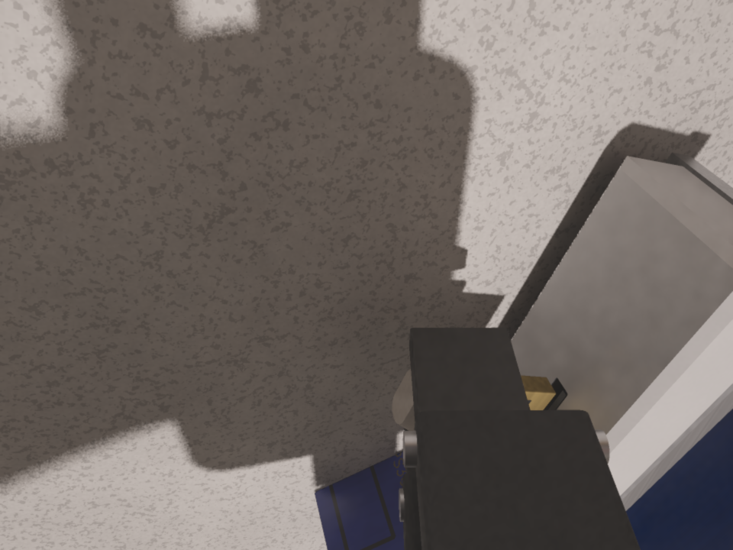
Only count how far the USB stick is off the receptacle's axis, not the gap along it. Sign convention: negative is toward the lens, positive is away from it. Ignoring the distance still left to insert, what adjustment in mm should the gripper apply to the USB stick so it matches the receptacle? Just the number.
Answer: 0.9
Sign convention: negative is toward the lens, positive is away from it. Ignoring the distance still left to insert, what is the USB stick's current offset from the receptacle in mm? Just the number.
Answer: -0.9
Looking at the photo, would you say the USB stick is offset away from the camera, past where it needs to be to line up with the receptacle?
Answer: No
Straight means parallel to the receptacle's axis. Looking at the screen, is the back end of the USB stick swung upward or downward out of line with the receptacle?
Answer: upward
